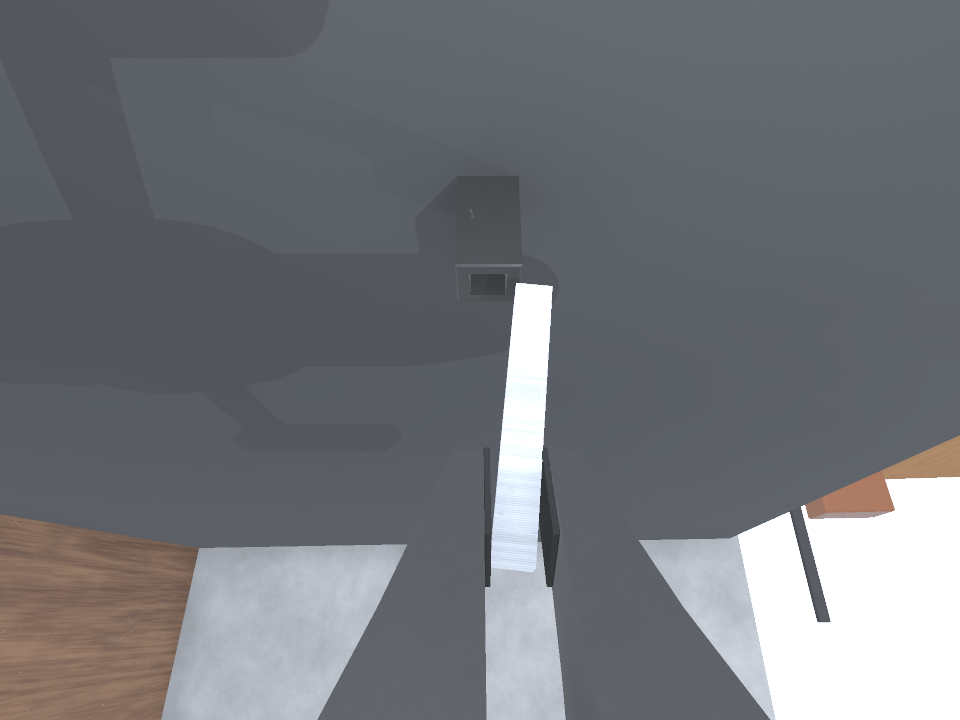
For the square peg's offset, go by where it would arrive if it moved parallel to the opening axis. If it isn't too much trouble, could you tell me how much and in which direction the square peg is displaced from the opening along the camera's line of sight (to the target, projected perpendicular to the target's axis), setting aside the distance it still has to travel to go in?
1.1 mm away from the camera
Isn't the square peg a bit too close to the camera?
No
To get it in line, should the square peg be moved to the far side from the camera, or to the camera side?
To the camera side, 1.1 mm.
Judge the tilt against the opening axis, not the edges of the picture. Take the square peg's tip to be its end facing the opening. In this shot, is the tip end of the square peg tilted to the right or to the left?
It's tilted to the right.
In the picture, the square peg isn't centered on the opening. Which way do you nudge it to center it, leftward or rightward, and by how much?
Leftward, 10.0 mm
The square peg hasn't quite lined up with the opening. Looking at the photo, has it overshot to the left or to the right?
It has overshot to the right.
